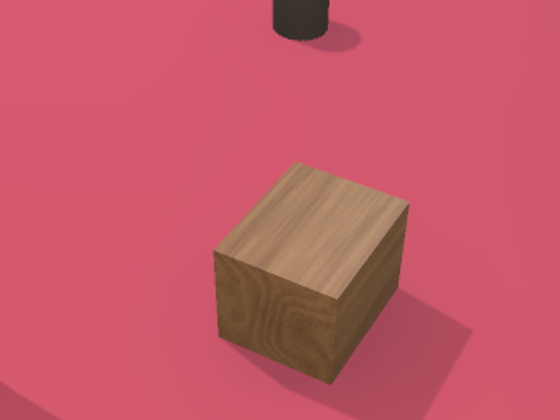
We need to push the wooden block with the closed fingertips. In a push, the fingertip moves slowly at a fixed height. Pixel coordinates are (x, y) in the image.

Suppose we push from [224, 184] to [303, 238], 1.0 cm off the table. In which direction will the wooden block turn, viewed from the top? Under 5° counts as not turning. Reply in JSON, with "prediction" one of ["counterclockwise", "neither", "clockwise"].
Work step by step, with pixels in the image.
In the image, it goes mostly right.
The center of mass is at [312, 270]. Projected to the push's height, it's at [312, 285].
The push's line passes above the center of mass.
Pushing right, above the center of mass, turns it clockwise.
Answer: {"prediction": "clockwise"}
